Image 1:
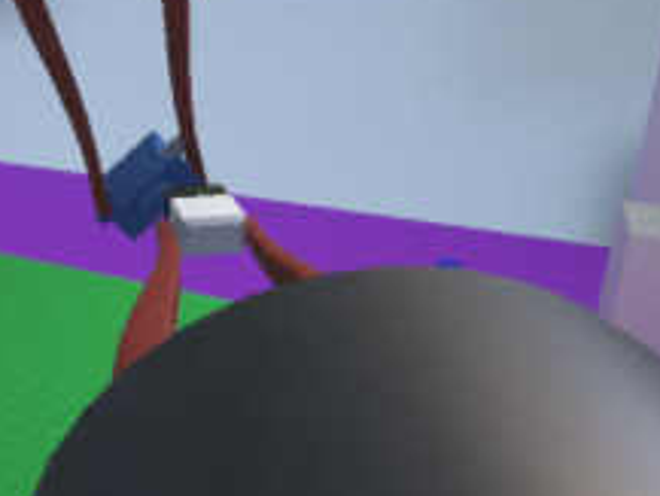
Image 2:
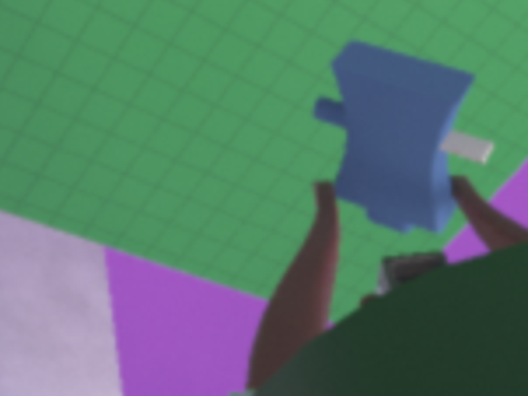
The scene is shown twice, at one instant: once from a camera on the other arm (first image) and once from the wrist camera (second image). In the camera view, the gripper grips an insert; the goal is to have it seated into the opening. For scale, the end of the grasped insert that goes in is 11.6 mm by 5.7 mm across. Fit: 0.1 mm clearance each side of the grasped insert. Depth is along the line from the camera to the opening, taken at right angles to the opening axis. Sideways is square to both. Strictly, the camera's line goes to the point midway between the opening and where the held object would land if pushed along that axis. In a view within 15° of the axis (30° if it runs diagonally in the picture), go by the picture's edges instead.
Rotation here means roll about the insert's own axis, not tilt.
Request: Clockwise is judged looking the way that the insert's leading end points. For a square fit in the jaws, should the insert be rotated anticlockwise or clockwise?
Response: anticlockwise
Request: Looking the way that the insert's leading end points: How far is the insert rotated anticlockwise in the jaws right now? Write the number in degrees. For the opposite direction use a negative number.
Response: -31
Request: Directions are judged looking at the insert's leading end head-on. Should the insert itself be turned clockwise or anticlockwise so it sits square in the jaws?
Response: clockwise
